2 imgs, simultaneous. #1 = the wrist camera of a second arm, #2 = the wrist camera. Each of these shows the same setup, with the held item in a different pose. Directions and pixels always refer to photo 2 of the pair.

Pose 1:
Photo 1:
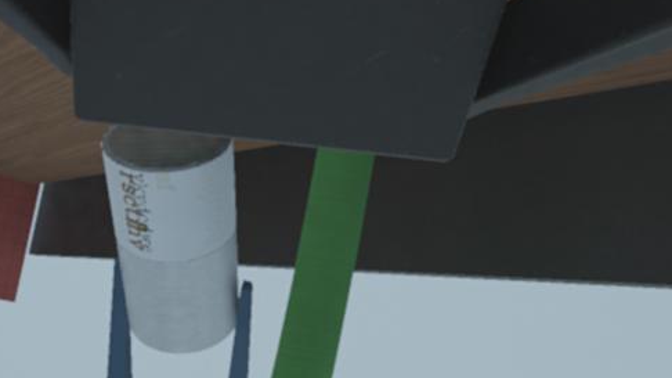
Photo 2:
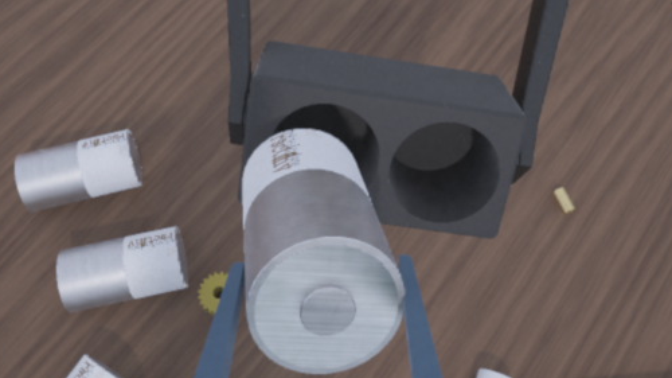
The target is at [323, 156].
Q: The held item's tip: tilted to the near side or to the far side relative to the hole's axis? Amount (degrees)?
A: Far side, 2°

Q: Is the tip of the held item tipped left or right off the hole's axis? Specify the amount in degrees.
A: Left, 8°
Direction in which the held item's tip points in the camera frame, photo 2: [-0.15, -0.34, 0.93]

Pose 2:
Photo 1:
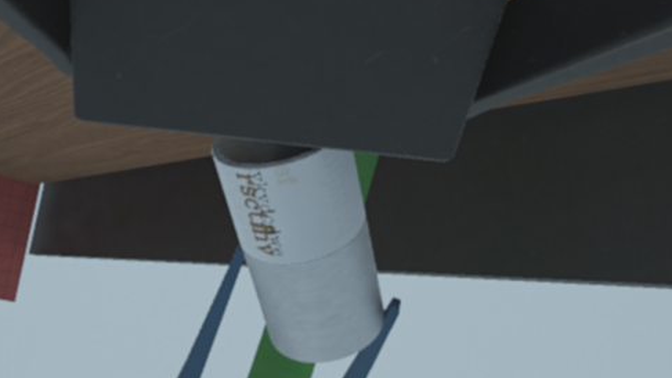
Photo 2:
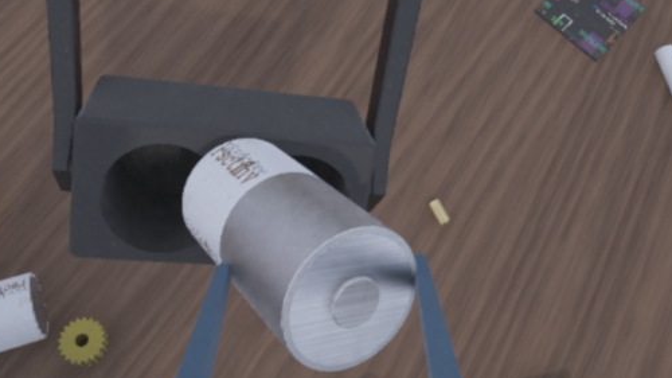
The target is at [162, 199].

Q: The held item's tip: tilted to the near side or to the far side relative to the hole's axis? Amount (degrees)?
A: Far side, 5°

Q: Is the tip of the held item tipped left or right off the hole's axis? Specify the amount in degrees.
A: Left, 21°
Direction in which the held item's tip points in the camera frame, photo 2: [-0.51, -0.27, 0.81]

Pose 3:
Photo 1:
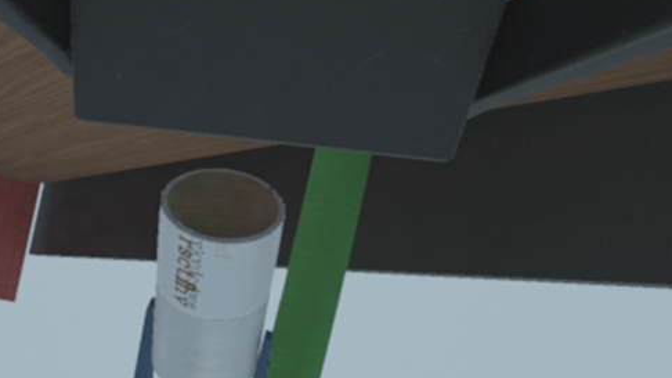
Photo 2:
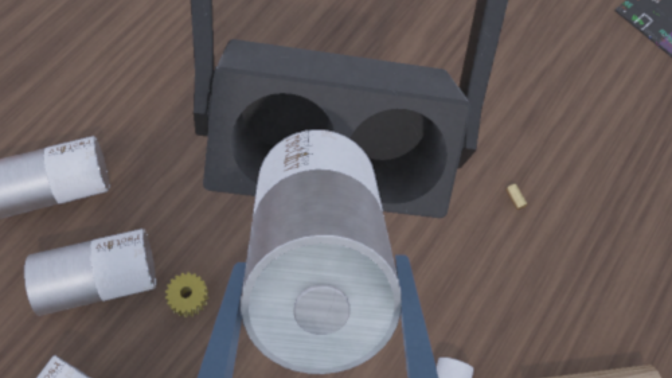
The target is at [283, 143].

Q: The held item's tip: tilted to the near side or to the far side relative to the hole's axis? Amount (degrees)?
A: 0°

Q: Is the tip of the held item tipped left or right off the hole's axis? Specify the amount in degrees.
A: 0°
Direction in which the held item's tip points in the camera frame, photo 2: [-0.06, -0.32, 0.94]

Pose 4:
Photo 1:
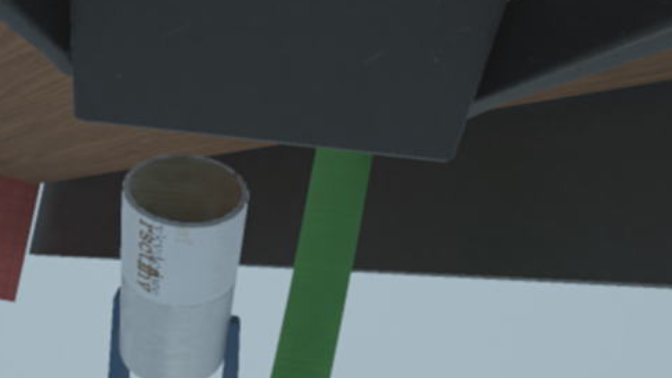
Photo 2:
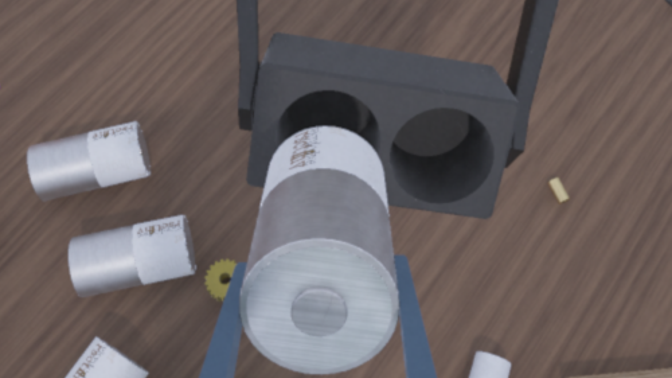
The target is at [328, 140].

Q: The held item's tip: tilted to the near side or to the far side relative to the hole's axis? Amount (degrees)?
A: 0°

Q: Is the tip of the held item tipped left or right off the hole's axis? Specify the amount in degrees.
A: 0°
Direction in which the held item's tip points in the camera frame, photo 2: [-0.01, -0.35, 0.94]

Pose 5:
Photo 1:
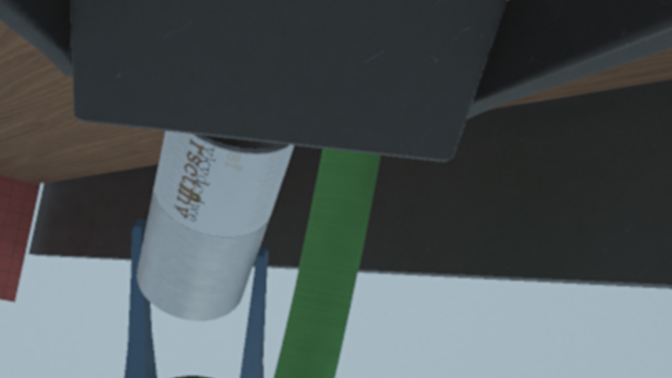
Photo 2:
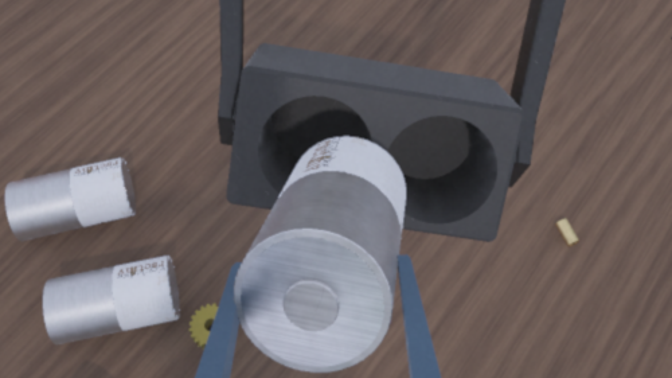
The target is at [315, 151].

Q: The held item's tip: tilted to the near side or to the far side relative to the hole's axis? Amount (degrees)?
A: Near side, 1°

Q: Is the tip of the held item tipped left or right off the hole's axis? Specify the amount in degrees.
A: Right, 7°
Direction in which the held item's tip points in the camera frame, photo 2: [0.12, -0.28, 0.95]

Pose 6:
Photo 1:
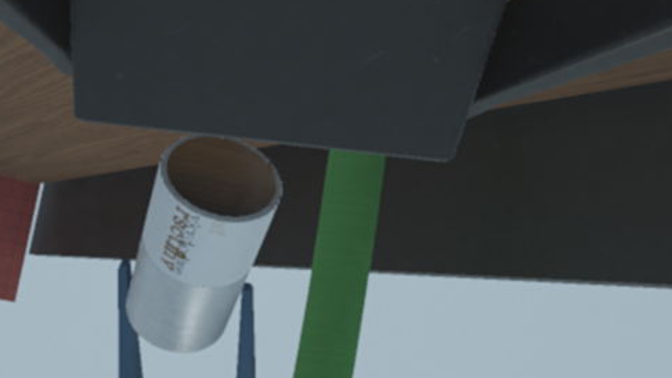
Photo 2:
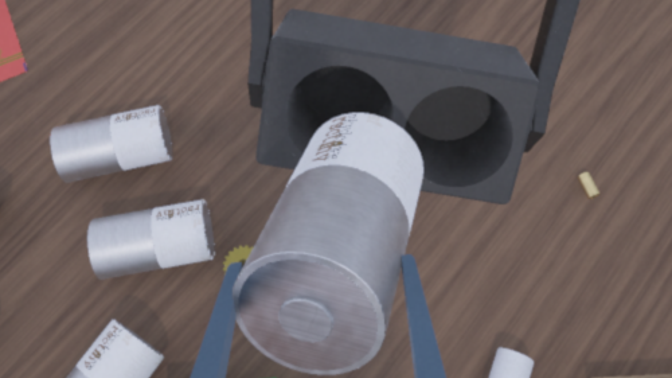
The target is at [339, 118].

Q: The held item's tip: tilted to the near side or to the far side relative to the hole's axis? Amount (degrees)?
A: Near side, 8°

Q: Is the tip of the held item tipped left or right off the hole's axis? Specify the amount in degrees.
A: Right, 9°
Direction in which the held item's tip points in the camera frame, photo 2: [0.21, -0.46, 0.86]
